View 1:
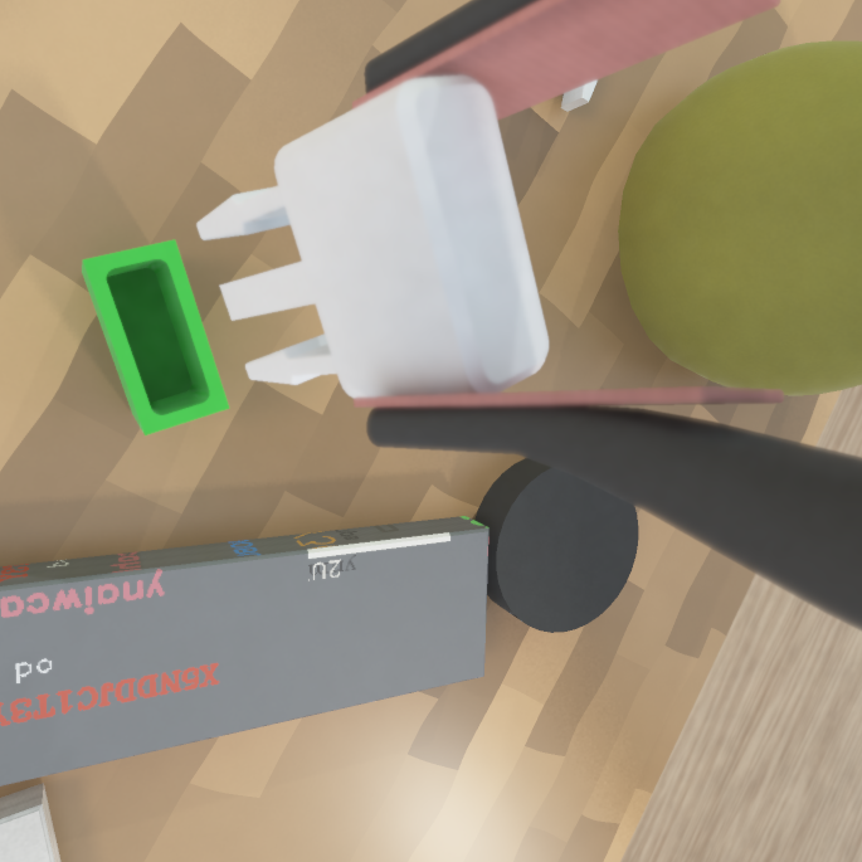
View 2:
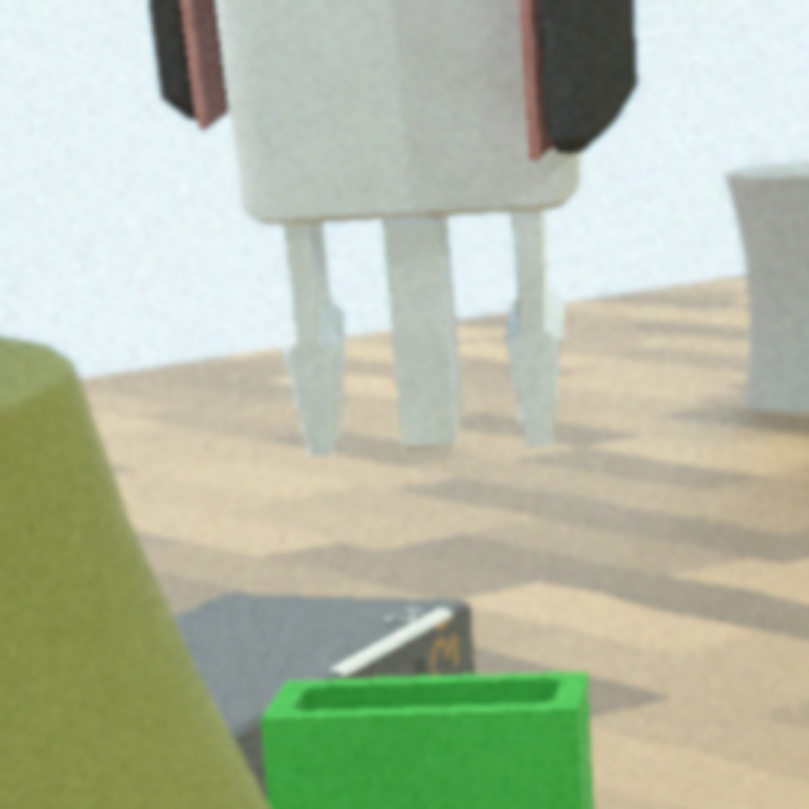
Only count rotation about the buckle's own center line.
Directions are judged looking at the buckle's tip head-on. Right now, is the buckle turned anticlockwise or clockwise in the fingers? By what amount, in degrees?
21° clockwise
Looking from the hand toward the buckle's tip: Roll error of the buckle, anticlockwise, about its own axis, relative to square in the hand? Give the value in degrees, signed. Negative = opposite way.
21
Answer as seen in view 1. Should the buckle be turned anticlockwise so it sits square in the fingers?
no
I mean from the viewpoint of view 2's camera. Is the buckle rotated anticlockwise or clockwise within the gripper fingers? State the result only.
anticlockwise
